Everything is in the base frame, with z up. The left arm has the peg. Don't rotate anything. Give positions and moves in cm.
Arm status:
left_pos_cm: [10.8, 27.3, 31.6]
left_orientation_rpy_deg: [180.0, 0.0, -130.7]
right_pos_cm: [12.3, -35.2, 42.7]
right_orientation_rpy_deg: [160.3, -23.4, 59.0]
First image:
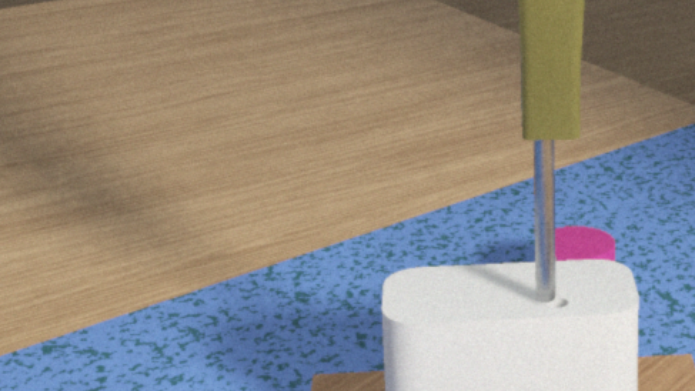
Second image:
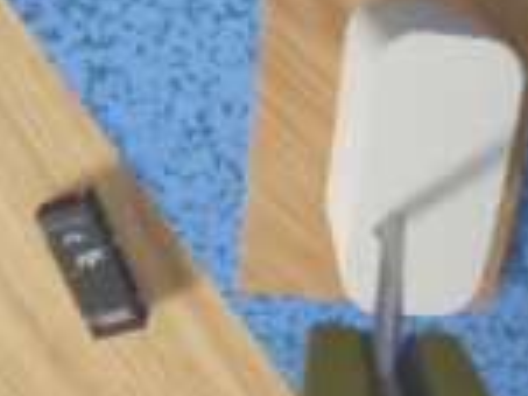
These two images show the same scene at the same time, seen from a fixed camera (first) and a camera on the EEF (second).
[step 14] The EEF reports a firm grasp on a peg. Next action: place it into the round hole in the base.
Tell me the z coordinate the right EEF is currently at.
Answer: 42.7 cm
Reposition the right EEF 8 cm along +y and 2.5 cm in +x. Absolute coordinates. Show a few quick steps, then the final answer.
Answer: Now at [12.3, -35.2, 42.7]
Move by [2.5, 8.0, 0.0]
x: 12.3 + 2.5 = 14.8
y: -35.2 + 8.0 = -27.2
z: 42.7 + 0.0 = 42.7
Answer: [14.8, -27.2, 42.7]
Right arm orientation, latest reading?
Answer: [160.3, -23.4, 59.0]
